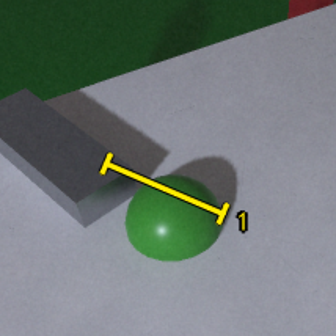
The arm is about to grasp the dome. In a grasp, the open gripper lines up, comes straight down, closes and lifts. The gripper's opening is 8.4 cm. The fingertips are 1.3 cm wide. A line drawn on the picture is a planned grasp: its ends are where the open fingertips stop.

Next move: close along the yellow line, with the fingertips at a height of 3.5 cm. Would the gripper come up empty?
Yes
